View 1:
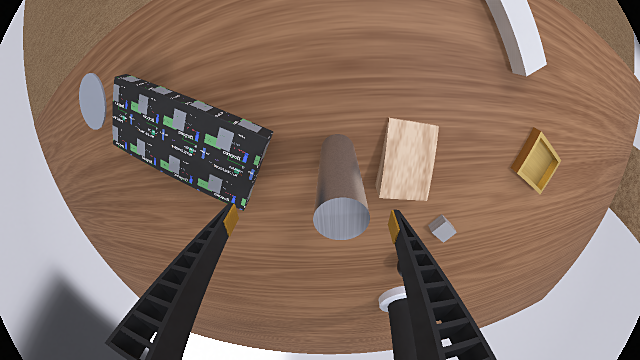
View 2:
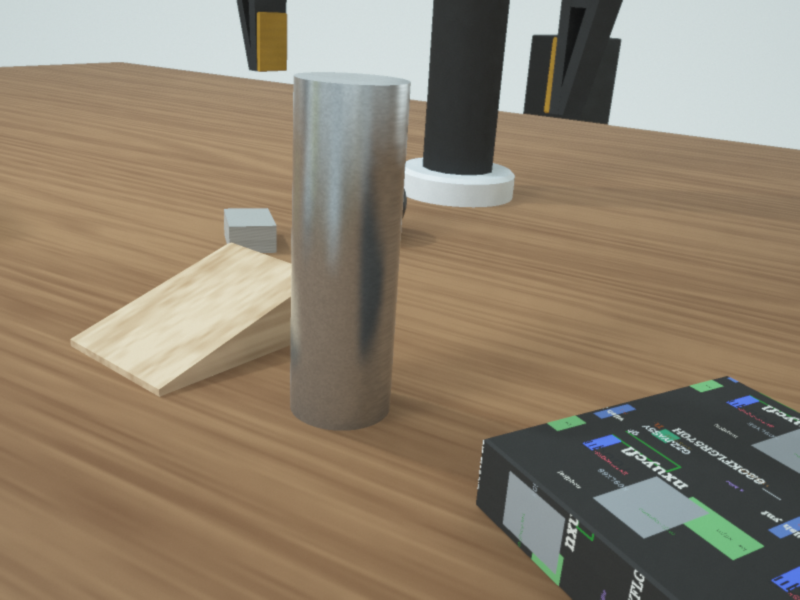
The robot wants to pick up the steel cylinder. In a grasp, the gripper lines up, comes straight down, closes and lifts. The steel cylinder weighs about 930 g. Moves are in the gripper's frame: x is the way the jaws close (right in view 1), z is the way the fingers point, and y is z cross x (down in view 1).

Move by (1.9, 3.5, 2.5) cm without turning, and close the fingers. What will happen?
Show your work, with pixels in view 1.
Open fingertips: (276, 225) and (396, 228)
Their height above the table: 8.9 cm
Way in: clear.
Between the pads: nothing. They close 0.7 cm to the side of it.
Answer: The fingers miss it, and close on air.

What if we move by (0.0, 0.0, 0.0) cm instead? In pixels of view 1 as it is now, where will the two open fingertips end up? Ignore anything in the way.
(237, 211) and (389, 217)

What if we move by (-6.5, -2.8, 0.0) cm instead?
(154, 173) and (284, 177)
